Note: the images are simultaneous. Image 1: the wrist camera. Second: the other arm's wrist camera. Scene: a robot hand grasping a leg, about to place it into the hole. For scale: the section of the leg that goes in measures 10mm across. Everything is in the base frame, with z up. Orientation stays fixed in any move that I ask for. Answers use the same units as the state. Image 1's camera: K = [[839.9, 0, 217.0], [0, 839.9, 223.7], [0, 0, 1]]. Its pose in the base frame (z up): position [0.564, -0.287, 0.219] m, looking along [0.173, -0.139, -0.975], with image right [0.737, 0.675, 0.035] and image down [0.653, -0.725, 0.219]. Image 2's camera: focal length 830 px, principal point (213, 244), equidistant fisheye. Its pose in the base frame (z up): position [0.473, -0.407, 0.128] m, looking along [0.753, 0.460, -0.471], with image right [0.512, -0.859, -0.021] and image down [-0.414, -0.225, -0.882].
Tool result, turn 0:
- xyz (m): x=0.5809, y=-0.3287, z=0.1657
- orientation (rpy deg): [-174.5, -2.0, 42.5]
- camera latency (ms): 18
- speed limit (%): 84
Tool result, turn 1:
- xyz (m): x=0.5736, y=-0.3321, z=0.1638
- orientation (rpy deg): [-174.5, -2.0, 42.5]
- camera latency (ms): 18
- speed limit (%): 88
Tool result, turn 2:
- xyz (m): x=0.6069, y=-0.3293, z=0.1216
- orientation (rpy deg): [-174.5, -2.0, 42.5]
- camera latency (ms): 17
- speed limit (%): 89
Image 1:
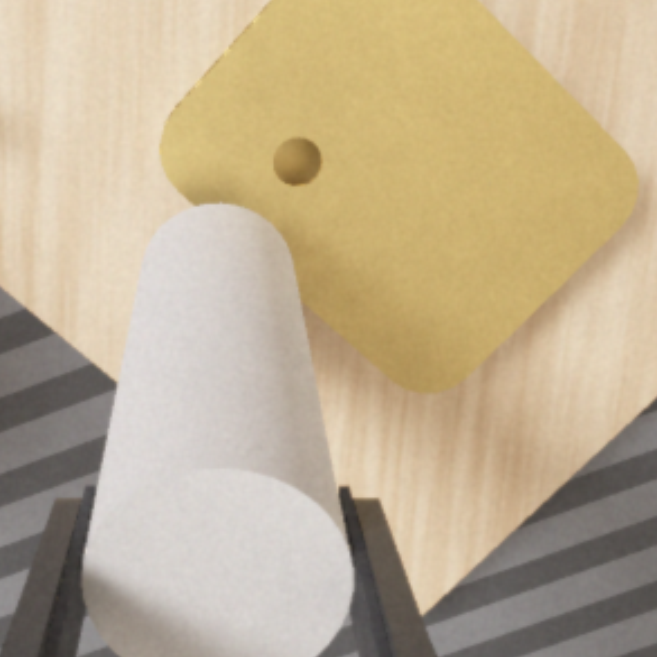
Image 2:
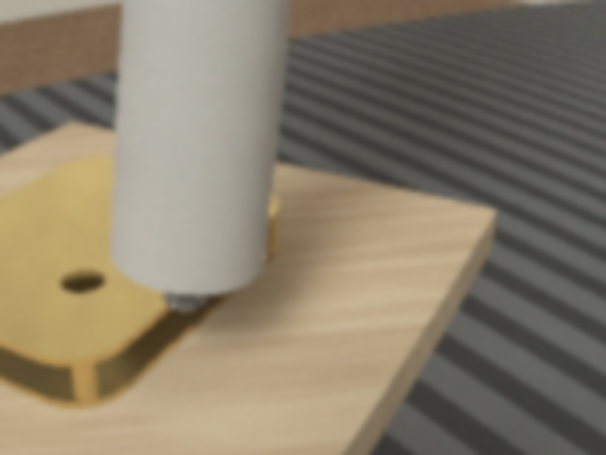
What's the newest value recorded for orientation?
[-174.5, -2.0, 42.5]
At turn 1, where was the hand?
x=0.5736, y=-0.3321, z=0.1638
